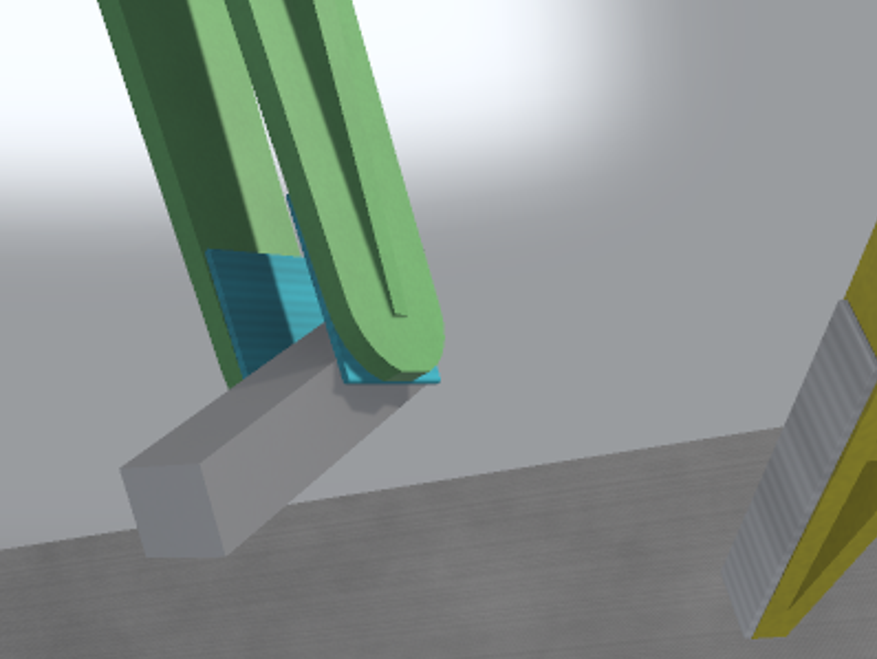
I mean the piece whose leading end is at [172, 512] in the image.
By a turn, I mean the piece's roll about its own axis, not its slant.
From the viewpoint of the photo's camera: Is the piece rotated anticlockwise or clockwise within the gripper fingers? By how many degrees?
Clockwise, 20 degrees

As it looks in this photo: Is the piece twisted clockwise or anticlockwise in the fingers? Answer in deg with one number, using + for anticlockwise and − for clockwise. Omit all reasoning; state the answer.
-20

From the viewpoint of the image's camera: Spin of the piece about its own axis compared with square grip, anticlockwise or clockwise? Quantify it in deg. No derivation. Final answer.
Clockwise, 20 degrees

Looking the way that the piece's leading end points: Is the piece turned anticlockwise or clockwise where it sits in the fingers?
Anticlockwise
